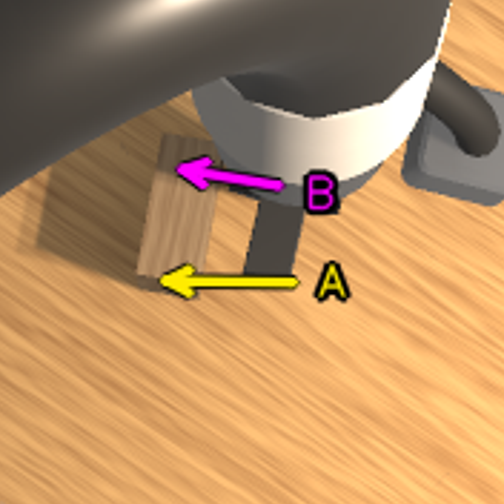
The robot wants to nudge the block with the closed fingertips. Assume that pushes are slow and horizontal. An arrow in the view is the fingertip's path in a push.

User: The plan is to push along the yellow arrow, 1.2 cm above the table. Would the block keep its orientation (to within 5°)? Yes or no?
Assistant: No
